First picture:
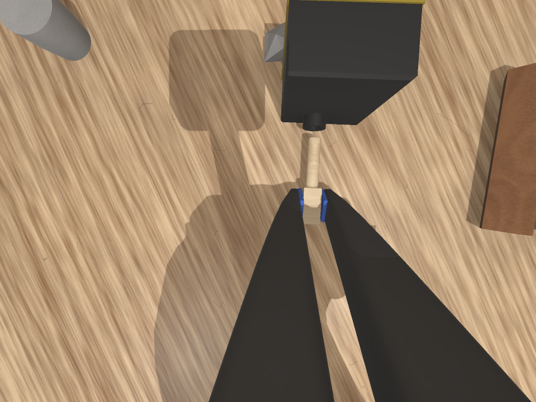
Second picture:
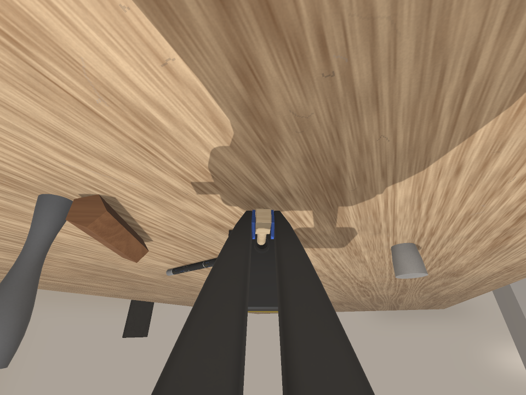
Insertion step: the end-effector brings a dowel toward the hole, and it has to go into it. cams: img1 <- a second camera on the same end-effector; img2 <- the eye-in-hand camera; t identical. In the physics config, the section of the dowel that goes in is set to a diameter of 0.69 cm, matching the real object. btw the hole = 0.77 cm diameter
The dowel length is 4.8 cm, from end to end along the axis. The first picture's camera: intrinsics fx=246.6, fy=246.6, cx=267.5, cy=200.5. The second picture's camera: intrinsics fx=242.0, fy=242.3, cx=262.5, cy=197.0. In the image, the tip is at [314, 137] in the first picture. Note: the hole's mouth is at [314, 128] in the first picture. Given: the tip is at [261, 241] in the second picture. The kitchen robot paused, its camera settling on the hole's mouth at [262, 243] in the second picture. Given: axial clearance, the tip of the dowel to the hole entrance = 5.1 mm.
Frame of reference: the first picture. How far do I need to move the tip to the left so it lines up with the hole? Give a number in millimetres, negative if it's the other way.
0.7
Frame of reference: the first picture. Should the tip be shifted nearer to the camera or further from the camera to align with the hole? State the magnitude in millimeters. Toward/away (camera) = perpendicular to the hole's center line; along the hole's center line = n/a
Nearer, 0.6 mm
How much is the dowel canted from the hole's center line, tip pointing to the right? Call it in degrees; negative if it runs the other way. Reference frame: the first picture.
0
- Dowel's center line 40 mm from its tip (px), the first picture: [310, 208]
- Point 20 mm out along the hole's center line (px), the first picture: [312, 164]
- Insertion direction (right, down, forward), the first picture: [0.05, -1.00, -0.04]
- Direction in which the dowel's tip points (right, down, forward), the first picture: [0.05, -1.00, -0.06]
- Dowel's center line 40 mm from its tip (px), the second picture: [263, 220]
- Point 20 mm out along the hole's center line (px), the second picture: [262, 235]
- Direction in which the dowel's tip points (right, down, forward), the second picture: [-0.04, 0.49, 0.87]
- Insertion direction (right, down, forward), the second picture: [-0.03, 0.48, 0.88]
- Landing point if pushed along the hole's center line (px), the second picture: [261, 243]
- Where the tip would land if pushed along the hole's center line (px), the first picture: [315, 128]
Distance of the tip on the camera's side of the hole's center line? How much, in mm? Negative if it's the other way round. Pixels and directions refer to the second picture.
-0.5
